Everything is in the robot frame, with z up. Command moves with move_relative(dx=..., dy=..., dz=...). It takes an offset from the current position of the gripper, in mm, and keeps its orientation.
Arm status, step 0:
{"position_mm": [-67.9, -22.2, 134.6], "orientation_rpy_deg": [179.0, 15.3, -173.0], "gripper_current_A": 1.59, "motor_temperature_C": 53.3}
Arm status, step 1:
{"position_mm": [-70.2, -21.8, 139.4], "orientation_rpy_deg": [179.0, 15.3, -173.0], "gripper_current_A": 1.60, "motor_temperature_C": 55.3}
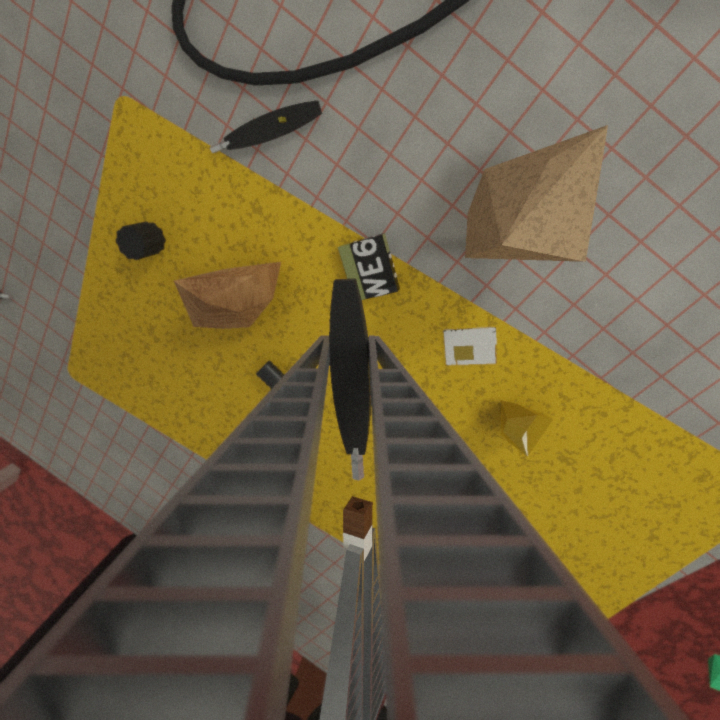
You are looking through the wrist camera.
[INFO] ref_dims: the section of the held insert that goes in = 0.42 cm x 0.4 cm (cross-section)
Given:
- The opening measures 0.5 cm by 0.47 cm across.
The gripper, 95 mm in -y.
move_relative(dx=0.0, dy=-95.0, dz=0.0)
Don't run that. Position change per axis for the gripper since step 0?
[-2.3, 0.4, 4.8]
